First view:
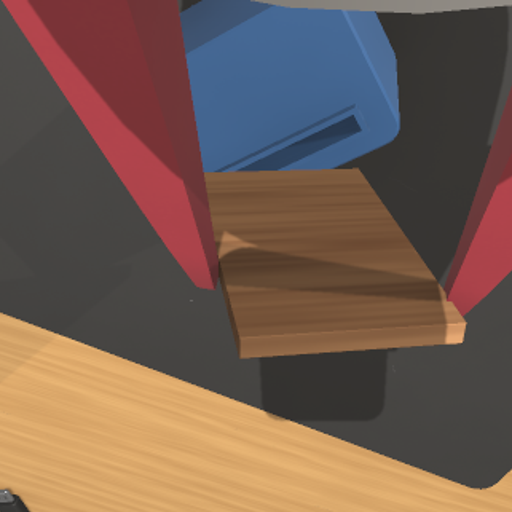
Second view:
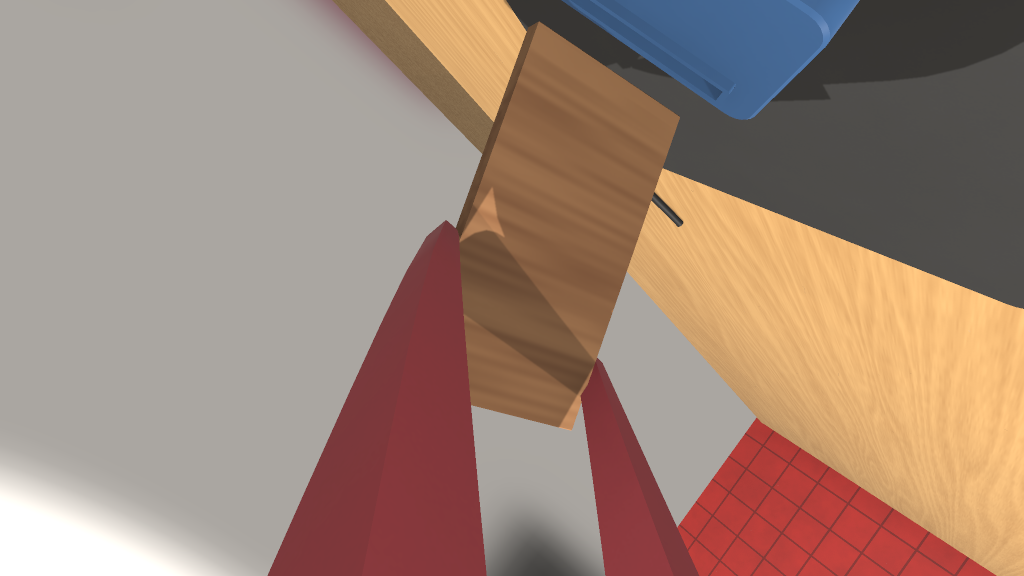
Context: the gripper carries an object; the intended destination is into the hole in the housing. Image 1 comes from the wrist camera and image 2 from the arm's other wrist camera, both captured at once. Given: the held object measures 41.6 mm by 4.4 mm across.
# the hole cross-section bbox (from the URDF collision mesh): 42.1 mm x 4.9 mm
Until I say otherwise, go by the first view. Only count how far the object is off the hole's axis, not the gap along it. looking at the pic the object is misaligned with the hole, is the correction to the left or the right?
to the right
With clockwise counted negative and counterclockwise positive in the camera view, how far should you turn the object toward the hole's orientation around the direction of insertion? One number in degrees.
+32°
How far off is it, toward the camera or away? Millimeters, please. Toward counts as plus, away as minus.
-0.9 mm
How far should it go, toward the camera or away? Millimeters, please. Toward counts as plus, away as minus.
+0.9 mm
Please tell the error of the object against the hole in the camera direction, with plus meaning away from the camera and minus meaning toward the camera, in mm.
+0.9 mm
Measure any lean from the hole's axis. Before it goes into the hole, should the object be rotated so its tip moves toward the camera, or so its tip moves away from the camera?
It should be rotated so its tip moves toward the camera.
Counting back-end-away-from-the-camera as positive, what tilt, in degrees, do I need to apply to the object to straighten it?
11 degrees
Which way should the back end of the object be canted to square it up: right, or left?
It should be canted left.
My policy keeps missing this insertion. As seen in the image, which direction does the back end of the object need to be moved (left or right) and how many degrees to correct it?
Left, 13 degrees
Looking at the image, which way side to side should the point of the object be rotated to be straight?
Right
